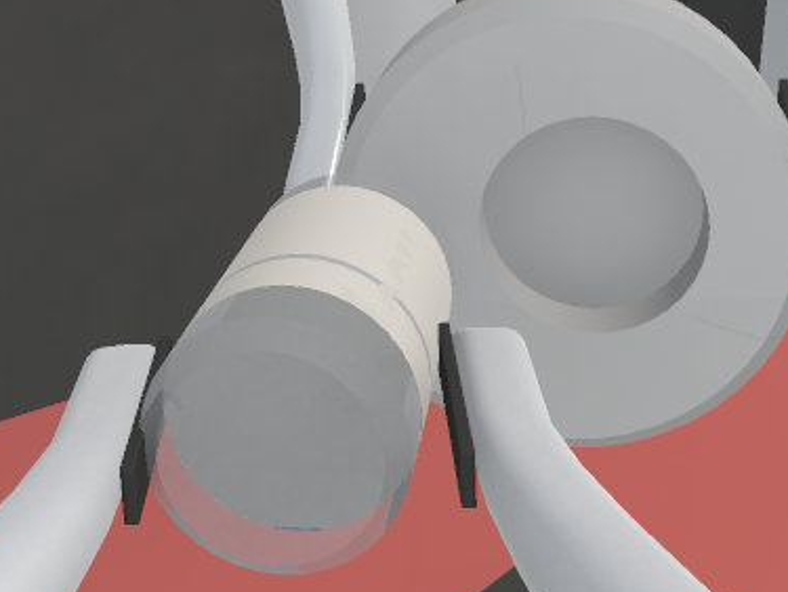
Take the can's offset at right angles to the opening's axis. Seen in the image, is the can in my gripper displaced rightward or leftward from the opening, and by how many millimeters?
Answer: Leftward, 25 mm
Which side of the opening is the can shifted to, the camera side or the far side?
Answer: The far side, 7 mm.
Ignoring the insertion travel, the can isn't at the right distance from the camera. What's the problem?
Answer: It's too far from the camera.
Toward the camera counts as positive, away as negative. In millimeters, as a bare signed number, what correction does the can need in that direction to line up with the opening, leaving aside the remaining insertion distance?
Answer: 7
